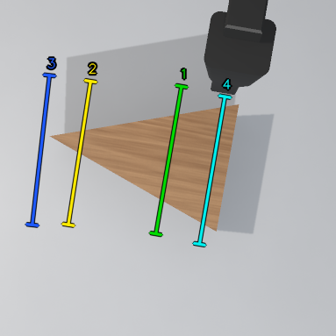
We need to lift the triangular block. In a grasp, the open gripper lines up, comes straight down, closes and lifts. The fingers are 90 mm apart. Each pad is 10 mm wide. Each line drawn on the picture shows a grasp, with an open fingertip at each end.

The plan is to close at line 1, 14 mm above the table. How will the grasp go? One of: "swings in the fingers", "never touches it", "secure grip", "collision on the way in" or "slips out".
secure grip
